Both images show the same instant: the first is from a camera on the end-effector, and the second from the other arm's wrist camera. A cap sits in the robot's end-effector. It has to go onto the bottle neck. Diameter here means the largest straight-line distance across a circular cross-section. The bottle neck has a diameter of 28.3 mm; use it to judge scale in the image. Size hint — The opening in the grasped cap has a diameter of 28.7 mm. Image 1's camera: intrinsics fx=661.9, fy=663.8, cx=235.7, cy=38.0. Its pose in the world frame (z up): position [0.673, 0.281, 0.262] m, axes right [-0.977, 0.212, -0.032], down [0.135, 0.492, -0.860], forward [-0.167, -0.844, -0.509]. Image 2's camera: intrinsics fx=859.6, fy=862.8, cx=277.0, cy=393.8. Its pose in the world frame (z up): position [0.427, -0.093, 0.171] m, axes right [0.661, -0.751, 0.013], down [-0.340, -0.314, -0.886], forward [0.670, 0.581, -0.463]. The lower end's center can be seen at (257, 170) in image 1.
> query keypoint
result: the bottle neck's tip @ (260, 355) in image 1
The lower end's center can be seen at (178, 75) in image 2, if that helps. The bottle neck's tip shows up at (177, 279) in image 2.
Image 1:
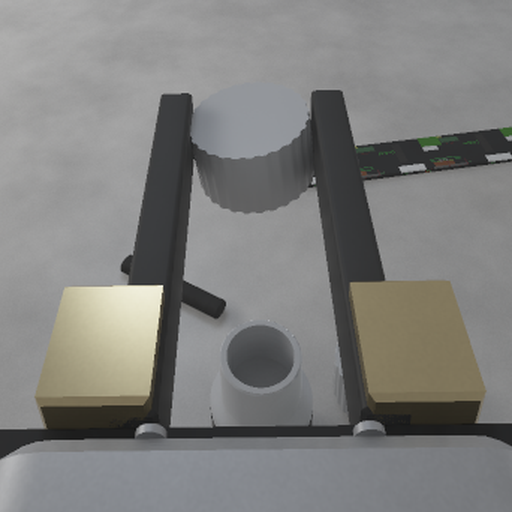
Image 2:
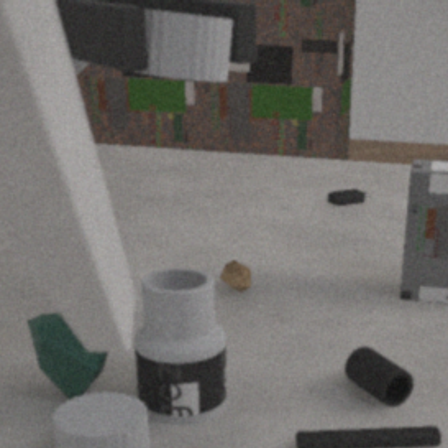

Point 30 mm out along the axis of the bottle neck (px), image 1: (259, 296)
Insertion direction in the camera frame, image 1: [0.03, 0.86, 0.51]
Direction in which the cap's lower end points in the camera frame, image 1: [0.16, 0.85, 0.51]
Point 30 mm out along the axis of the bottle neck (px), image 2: (174, 203)
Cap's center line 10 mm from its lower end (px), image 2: (180, 43)
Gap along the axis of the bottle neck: 76.2 mm
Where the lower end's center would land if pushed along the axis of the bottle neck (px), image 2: (186, 285)
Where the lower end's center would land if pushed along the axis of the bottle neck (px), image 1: (261, 336)
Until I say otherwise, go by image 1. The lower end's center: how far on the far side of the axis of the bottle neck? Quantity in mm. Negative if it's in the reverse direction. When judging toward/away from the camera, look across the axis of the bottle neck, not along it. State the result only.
7.1
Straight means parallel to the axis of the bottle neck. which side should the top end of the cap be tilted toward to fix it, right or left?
right
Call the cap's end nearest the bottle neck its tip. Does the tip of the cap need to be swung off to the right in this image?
No.
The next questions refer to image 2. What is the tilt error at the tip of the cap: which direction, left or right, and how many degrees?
Left, 6°
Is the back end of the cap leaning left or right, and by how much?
Right, 6°
